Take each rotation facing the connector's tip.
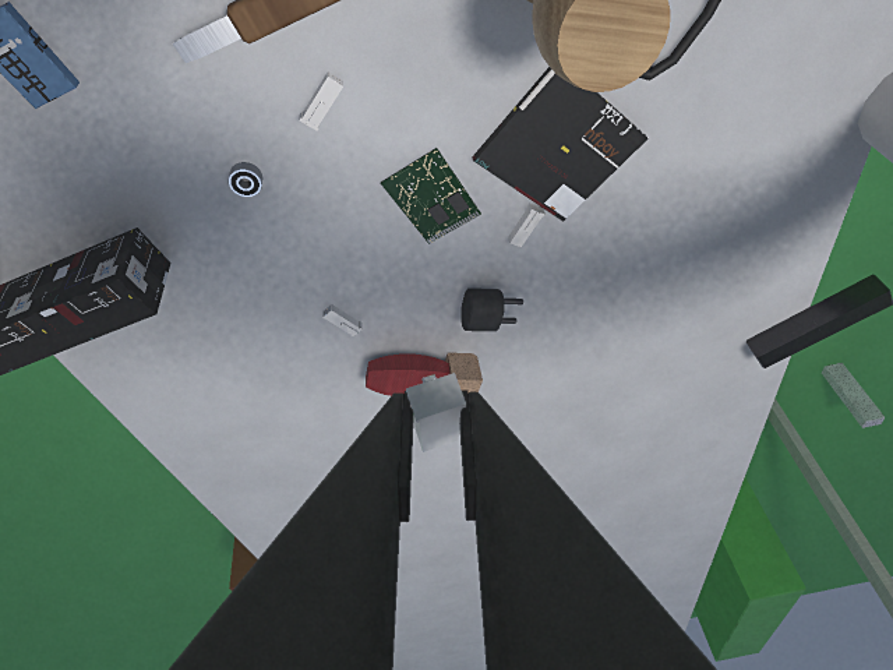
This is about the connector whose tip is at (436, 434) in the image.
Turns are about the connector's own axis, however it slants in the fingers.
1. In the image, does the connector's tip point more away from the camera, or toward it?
Away
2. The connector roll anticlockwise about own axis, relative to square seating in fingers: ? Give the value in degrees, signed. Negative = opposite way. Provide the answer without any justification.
-18
